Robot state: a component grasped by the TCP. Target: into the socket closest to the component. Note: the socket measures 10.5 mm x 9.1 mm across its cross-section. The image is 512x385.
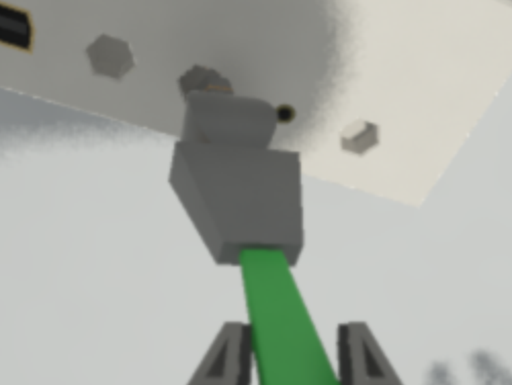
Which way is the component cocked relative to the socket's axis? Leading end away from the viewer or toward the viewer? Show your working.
Leading end at [213, 93]
50 mm back along its center line: [258, 248]
If it were straight, that would be at [217, 241]
The difference has a component of 9.4 px away from the viewer
At about 4.3 px/mm, that's 9.4 / 4.3 = 2.2 mm
Its tail end leans asin(2.2 / 50) = 3° that way, so its leading end points toward the viewer
Answer: toward

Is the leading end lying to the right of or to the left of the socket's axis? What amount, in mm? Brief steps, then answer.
Leading end at [213, 93], socket at [201, 87]
Gap along the axis ≈ 0.9 mm
Pushed straight in, it lands at [213, 91]
Its miss has a component of 11.4 px to the right
Scale that way ≈ 4.46 px/mm
Offset = 11.4 / 4.46 = 2.6 mm
Answer: right, 2.6 mm

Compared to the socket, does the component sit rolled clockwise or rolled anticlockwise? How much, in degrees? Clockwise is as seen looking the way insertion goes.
anticlockwise, 7°

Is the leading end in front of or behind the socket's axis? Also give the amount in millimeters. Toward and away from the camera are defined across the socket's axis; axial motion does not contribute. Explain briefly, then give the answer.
Leading end at [213, 93], socket at [201, 87]
Gap along the axis ≈ 0.9 mm
Pushed straight in, it lands at [213, 91]
Its miss has a component of 3.6 px away from the viewer
Scale that way ≈ 4.06 px/mm
Offset = 3.6 / 4.06 = 0.9 mm
Answer: behind, 0.9 mm

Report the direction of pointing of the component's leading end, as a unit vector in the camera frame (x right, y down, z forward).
[-0.24, -0.73, 0.64]
